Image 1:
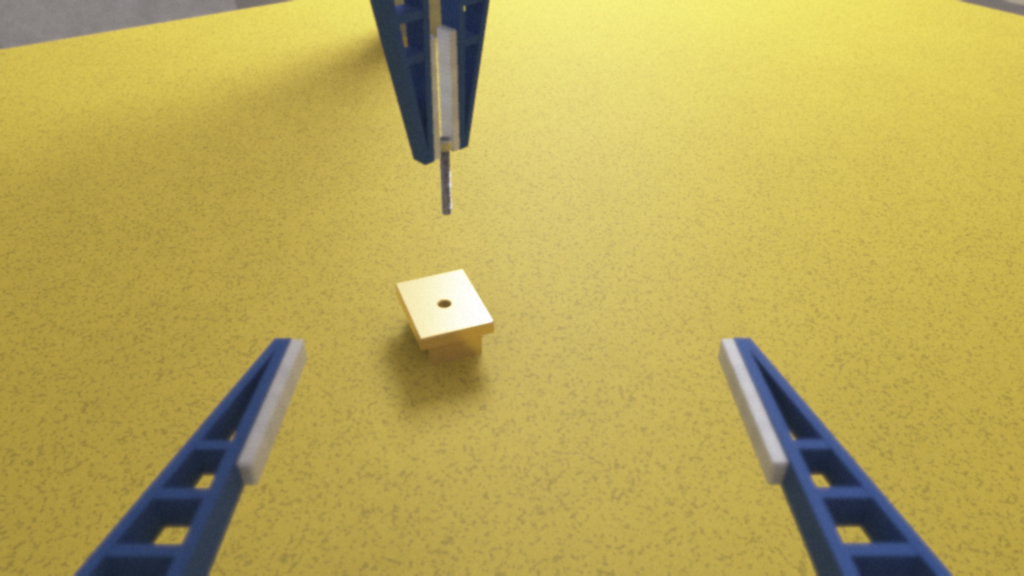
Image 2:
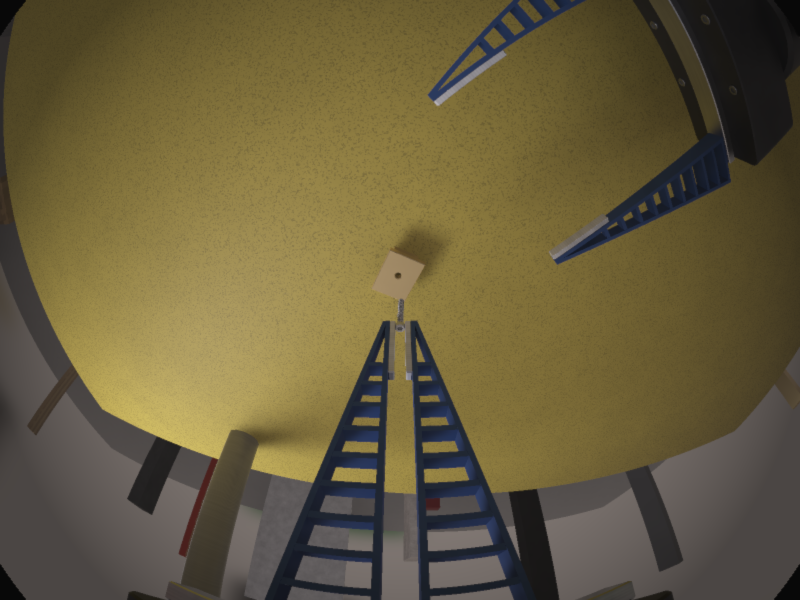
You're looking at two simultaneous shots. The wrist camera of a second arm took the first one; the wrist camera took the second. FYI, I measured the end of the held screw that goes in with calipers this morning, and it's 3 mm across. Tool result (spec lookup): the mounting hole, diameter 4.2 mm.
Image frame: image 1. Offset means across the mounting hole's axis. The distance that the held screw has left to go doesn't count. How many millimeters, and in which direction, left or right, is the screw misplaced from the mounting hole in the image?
2 mm, right
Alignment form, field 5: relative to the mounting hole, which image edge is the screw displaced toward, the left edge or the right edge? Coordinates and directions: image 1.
Right edge
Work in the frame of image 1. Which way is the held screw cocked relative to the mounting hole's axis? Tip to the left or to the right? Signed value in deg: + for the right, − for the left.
0
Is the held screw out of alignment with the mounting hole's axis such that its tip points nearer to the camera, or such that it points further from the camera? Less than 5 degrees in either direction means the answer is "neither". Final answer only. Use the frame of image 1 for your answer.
neither
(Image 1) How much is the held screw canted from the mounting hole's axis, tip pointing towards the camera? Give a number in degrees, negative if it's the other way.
1
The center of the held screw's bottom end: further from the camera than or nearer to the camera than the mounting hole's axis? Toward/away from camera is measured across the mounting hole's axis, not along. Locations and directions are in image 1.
nearer
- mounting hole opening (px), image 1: [444, 303]
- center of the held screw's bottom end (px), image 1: [446, 213]
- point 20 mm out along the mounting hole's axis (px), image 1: [442, 253]
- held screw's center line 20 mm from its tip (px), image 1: [444, 150]
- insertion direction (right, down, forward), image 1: [-0.02, 0.80, 0.60]
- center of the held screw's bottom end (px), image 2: [401, 300]
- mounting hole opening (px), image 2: [398, 275]
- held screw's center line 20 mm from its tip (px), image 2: [400, 324]
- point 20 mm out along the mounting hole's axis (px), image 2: [397, 291]
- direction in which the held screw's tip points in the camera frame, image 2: [0.03, -0.55, 0.83]
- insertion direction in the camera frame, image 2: [0.01, -0.54, 0.84]
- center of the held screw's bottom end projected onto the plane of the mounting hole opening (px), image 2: [401, 268]
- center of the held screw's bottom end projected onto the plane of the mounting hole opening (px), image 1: [450, 314]
